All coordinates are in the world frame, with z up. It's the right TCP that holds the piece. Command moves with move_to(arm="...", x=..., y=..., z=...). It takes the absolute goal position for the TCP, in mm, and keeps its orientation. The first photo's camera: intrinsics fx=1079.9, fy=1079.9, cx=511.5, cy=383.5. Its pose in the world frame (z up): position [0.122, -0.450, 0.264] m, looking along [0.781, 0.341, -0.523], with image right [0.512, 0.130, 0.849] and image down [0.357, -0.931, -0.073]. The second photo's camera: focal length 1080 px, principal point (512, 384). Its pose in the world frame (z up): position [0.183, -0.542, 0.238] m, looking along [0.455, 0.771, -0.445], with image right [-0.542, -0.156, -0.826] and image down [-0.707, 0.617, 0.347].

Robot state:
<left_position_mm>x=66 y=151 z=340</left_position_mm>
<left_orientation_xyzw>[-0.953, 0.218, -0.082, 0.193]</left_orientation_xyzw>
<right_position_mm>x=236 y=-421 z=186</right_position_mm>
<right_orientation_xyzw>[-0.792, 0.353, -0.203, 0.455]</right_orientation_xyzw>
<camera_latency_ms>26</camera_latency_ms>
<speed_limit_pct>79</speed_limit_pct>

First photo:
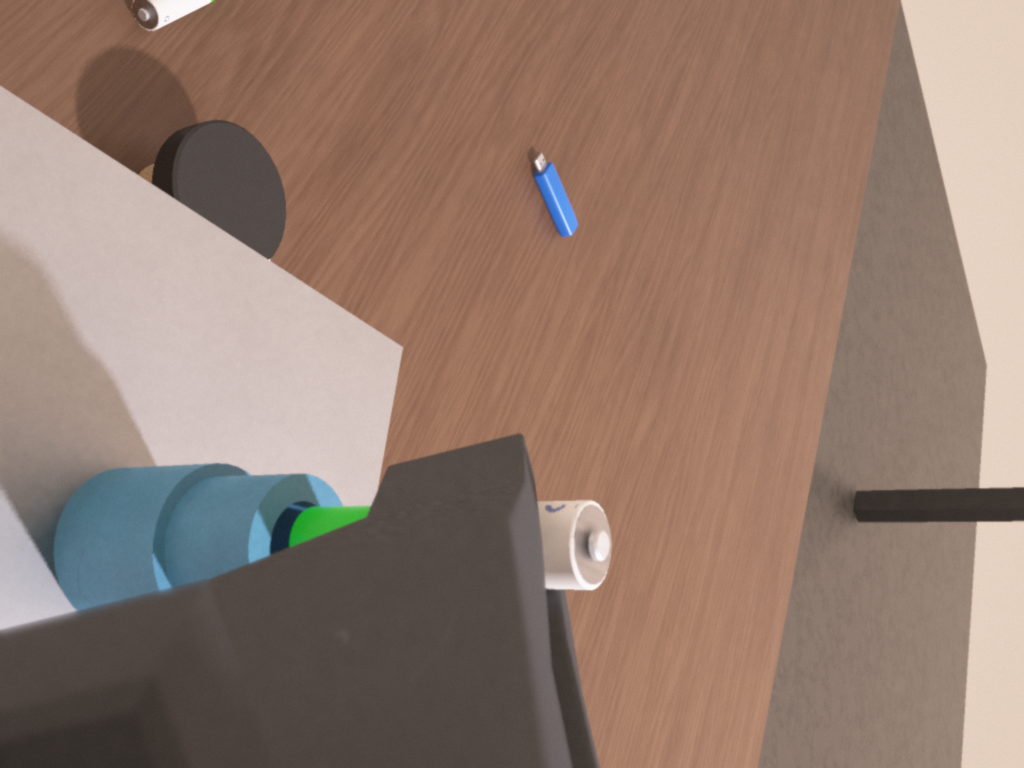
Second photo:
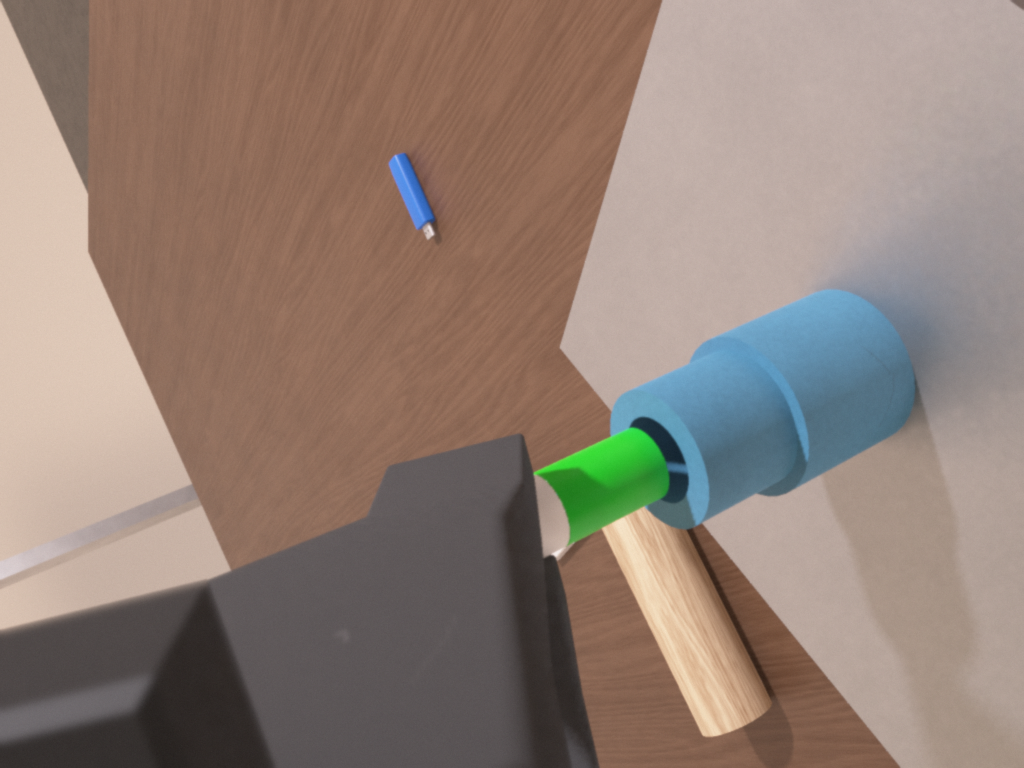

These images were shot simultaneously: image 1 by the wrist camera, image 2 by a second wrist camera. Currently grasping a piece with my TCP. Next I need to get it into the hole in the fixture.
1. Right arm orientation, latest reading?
[-0.792, 0.353, -0.203, 0.455]
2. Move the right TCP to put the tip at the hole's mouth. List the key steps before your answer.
Now at x=236 y=-421 z=186
Move by x=-1 y=-1 z=-1
x: 236 - 1 = 235
y: -421 - 1 = -422
z: 186 - 1 = 185
Answer: move_to(arm="right", x=235, y=-422, z=185)
